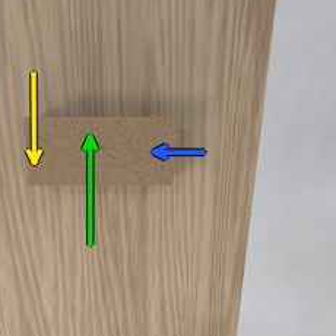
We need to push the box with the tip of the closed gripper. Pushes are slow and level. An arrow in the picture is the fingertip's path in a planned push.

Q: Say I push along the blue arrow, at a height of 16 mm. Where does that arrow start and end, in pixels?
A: From (203, 152) to (154, 152)

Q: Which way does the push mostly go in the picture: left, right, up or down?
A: left

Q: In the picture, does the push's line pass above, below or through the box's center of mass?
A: Through it

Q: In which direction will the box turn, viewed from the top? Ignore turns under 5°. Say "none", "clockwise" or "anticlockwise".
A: none
